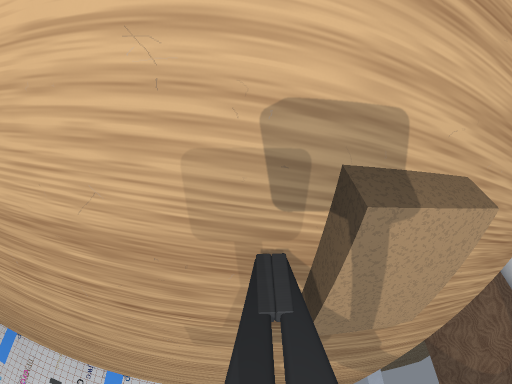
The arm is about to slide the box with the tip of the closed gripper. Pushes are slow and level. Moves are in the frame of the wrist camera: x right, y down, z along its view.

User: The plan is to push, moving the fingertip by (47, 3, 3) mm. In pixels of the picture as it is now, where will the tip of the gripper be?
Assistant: (351, 259)

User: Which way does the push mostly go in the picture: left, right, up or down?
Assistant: right

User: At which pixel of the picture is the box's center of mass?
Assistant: (391, 265)

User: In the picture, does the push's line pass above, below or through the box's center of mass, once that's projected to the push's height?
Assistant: Through it

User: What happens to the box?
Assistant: It slides along with almost no turn.
